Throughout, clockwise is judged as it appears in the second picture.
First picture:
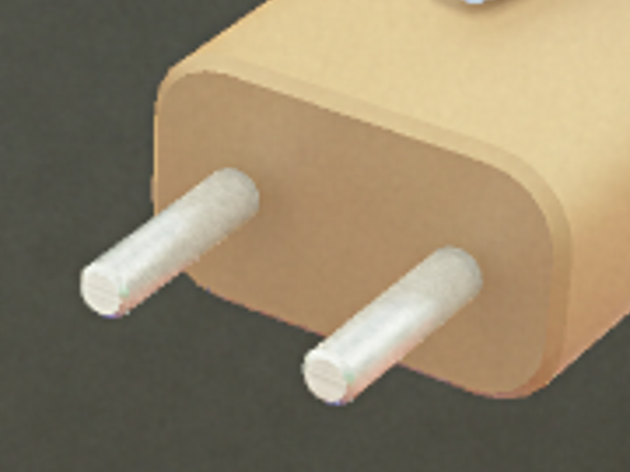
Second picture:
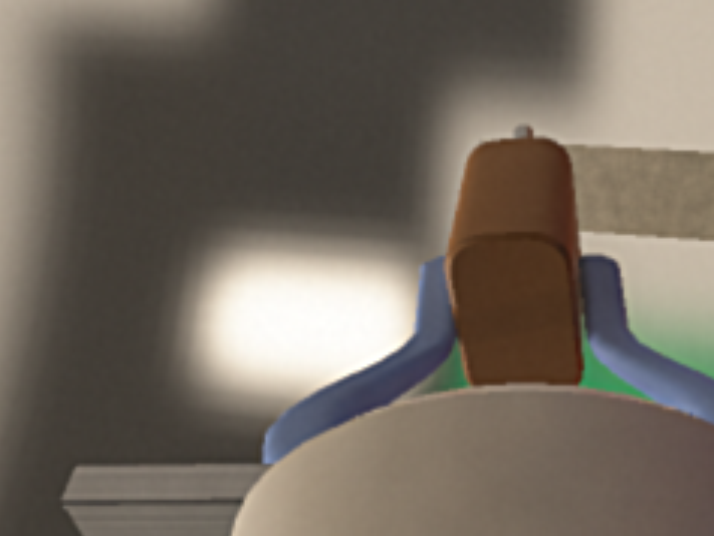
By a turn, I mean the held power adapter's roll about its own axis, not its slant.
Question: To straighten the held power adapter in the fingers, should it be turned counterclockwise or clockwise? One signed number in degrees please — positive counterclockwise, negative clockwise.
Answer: -5.6
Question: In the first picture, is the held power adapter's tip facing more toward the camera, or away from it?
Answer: Toward
